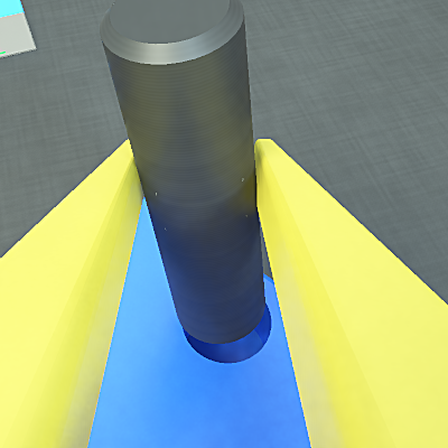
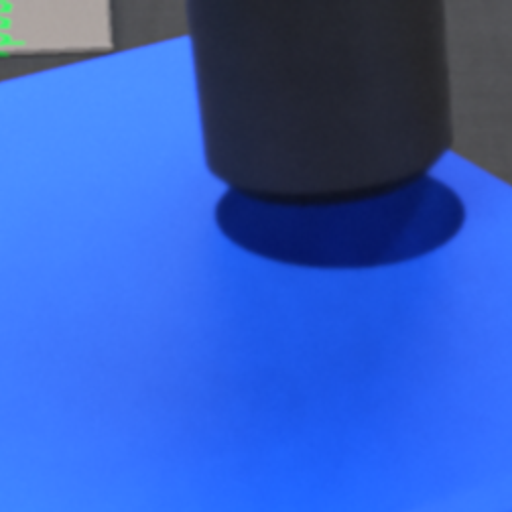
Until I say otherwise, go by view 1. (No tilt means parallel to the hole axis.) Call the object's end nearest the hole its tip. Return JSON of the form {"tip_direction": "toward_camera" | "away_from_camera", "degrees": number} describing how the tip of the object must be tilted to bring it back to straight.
{"tip_direction": "away_from_camera", "degrees": 3}

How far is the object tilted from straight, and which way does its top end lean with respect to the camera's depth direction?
3 degrees, top end away from the camera

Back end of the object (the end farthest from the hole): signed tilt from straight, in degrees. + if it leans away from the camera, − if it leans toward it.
3°

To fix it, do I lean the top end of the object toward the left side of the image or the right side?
Right side

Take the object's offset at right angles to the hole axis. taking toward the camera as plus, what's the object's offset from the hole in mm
-2 mm

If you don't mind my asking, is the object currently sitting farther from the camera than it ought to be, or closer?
farther

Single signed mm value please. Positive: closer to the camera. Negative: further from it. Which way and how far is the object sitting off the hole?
-2

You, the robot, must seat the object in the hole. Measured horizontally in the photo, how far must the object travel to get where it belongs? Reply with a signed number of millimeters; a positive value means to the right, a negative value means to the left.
+2 mm

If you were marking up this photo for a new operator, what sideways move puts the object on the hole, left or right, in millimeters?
Right, 2 mm
